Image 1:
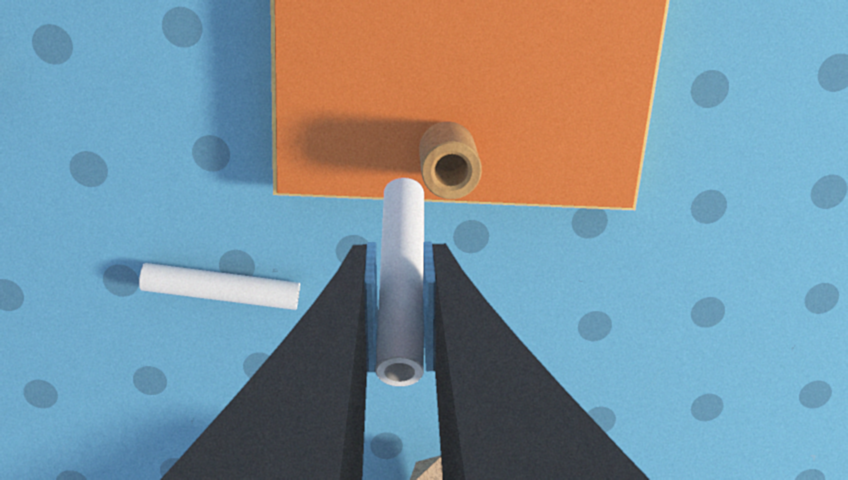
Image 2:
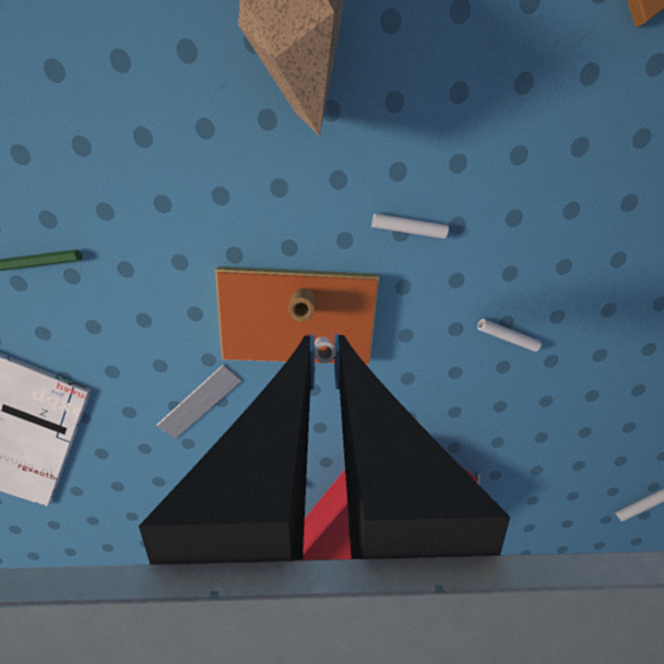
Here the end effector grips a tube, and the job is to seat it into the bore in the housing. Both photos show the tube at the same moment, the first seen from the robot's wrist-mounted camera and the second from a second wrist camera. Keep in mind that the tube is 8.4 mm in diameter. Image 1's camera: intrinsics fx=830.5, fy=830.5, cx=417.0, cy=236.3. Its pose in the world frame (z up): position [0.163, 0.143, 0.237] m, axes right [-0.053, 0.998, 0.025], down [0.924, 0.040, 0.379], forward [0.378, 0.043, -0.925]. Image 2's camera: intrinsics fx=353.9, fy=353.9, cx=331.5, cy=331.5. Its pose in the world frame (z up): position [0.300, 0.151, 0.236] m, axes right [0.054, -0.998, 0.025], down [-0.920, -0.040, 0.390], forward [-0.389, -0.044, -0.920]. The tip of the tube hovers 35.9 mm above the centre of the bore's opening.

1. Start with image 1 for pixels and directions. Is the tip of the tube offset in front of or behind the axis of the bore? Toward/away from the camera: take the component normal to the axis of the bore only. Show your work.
Image 1: tip at [403, 193], bore at [451, 171]
Image 2: tip at [322, 344], bore at [301, 310]
Let g be the gap along the axis, d the offset away from image 1's camera, and s the offset to the right in image 1
s ≈ -11.7 mm
In image 1 it looks 2.5 mm out along the axis: 0.31 g + 0.95 d + 0.08 s = 2.5
In image 2 it looks 16.1 mm out along the axis: 0.34 g - 0.9 d + 0.28 s = 16.1
Solving: g = 35.7 mm, d = -8.0 mm
Final answer: in front
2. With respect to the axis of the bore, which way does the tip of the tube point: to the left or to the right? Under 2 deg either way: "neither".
right
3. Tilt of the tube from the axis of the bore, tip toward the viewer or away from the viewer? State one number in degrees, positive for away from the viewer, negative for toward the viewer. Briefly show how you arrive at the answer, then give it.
If it were straight, the tube would be seen about 19° from end-on
It's seen about 41° from end-on
Its tail end leans 41 - 19 = 22° away from the viewer, so its tip points toward the viewer
Final answer: -22
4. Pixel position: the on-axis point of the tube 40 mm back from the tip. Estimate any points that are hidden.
[400, 339]
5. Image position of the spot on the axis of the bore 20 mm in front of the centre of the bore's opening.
[456, 197]
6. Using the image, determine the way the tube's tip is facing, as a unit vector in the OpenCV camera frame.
[0.00, -0.69, 0.72]
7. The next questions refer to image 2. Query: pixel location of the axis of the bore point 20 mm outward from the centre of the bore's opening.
[299, 322]
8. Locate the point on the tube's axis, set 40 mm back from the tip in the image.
[324, 350]
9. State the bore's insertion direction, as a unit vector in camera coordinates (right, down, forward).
[-0.02, -0.39, 0.92]
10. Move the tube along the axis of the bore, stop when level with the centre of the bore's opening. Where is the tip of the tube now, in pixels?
[322, 320]
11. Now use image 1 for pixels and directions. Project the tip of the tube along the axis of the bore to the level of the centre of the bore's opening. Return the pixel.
[402, 146]
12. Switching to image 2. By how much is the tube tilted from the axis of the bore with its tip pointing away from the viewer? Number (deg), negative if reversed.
22
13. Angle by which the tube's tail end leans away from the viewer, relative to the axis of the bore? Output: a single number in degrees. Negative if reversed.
-22
